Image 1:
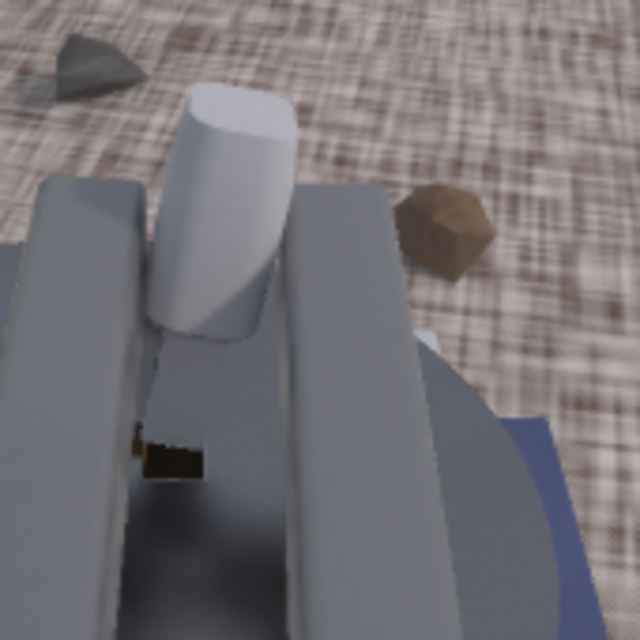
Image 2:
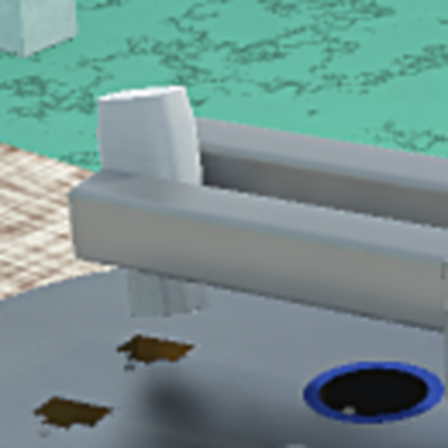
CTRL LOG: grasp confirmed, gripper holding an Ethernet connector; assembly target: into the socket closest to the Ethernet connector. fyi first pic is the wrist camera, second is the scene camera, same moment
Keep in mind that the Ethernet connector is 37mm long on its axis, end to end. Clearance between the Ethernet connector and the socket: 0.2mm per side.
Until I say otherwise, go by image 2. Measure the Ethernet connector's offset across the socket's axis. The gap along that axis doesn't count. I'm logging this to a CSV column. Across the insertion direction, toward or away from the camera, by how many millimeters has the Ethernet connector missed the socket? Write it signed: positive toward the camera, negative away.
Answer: 2.0

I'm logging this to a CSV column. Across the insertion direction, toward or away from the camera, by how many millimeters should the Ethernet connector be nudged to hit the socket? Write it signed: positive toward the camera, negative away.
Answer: -2.0

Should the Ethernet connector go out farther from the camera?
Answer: Yes

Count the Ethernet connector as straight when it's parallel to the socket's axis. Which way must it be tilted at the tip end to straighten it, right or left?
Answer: left

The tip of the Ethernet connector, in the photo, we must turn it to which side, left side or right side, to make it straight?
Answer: left

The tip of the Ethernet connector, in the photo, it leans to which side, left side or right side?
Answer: right

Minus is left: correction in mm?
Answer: -2.9 mm

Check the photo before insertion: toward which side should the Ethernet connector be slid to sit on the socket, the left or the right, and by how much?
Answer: The left, 2.9 mm

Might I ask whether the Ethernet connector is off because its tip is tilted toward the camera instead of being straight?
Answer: Yes

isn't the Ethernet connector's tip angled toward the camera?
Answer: yes

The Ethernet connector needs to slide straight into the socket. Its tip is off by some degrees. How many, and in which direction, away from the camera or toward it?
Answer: 15 degrees, toward the camera.
